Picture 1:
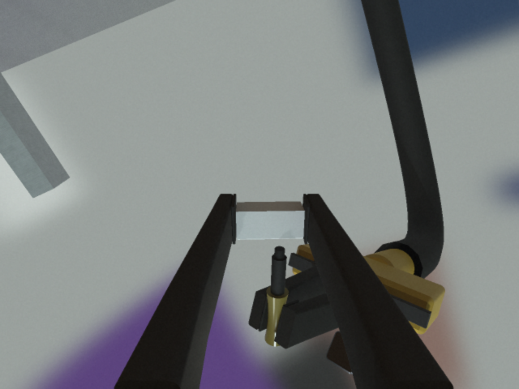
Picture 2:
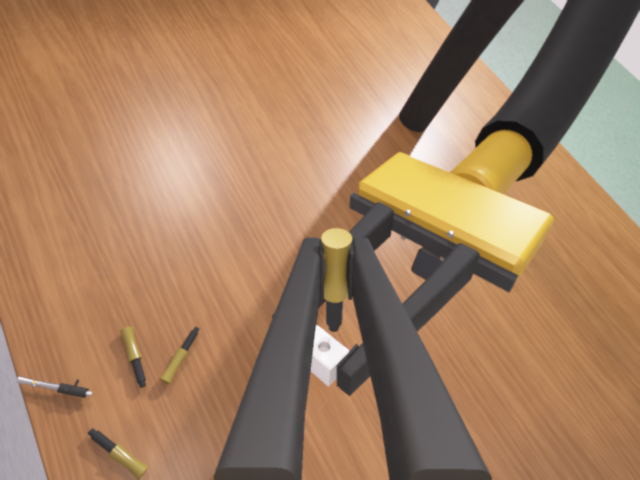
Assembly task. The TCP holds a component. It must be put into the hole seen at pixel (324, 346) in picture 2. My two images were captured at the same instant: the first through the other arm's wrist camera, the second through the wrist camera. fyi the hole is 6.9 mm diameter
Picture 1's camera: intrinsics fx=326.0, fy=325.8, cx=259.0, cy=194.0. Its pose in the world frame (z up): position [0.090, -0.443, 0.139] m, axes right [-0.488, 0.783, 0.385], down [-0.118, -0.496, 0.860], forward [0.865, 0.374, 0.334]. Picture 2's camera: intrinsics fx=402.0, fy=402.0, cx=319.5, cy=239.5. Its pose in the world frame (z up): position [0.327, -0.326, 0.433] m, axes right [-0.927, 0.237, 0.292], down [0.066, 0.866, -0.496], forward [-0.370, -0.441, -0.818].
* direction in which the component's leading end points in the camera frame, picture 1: [0.03, -0.94, -0.34]
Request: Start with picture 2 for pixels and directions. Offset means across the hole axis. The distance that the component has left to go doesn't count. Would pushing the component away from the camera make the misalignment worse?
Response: Yes
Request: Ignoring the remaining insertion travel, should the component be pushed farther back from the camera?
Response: No.
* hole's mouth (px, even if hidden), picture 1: (282, 233)
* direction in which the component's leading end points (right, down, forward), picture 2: [0.00, 0.75, 0.66]
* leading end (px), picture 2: (333, 327)
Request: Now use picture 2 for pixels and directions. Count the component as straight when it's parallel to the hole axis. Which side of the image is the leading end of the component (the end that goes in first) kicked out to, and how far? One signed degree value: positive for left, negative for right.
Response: -2°
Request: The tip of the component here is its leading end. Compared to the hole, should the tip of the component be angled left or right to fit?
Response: Left.
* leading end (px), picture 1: (279, 248)
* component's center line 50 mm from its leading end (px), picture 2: (335, 262)
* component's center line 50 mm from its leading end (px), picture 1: (275, 319)
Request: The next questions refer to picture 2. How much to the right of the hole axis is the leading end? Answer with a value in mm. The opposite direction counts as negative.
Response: +4.3
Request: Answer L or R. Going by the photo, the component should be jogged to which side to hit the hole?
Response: L
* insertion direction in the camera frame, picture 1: [0.00, -0.95, -0.32]
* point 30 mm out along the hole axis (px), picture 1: (281, 277)
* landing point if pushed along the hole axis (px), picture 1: (279, 241)
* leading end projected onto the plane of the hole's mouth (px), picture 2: (333, 332)
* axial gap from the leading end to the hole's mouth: 4.5 mm
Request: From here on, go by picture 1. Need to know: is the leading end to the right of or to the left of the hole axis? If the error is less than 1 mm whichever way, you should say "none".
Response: left
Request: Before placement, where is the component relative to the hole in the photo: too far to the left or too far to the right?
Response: It's too far to the left.
